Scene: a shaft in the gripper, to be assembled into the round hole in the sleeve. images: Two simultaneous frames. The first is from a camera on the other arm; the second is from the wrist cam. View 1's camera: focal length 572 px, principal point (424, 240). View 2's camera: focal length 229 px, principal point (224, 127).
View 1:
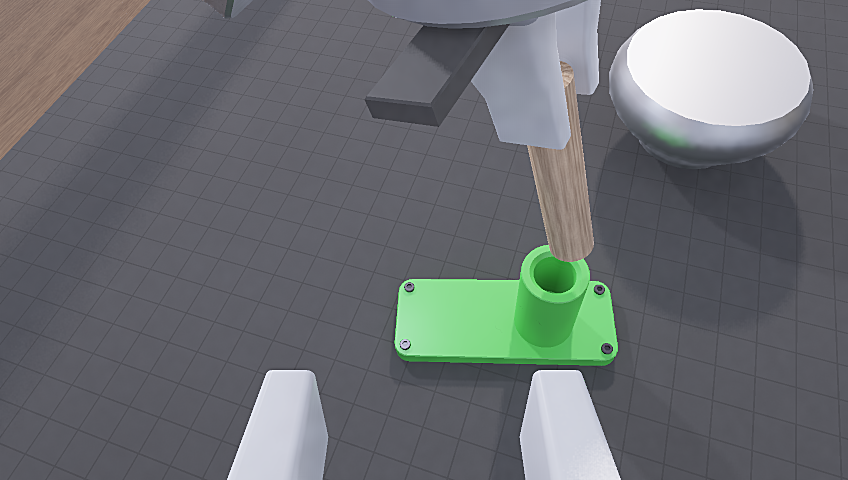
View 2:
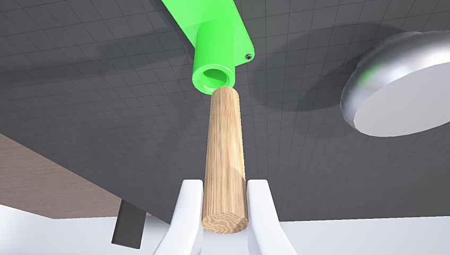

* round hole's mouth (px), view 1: (555, 272)
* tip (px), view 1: (571, 244)
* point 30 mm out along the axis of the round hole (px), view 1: (565, 233)
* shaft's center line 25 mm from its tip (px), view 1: (564, 203)
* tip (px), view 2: (225, 98)
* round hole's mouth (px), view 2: (213, 81)
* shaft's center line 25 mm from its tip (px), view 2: (225, 123)
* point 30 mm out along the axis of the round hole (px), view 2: (212, 117)
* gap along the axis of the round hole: 13.2 mm
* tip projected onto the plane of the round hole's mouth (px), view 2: (224, 83)
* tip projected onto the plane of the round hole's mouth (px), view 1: (566, 260)

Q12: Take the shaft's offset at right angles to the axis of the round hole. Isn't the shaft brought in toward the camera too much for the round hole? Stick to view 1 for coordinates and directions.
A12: No

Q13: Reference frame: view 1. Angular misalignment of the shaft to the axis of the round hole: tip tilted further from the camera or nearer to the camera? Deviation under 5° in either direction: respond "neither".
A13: neither

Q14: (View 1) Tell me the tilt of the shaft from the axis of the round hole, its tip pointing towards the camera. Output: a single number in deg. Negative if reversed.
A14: +2

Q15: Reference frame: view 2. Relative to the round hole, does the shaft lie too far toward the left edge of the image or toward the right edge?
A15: It lies too far toward the right edge.
